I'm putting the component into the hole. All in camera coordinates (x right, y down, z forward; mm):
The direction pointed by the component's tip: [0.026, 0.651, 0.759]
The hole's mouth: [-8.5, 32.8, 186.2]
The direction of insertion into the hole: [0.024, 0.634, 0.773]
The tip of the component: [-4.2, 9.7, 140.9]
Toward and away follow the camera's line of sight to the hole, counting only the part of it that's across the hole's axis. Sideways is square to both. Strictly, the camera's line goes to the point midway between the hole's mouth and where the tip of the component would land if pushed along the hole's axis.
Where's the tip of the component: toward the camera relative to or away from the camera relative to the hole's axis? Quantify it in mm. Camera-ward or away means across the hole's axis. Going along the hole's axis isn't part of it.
11 mm toward
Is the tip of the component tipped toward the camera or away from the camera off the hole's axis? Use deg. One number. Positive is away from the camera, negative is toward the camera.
-1
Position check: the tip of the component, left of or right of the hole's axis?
Right
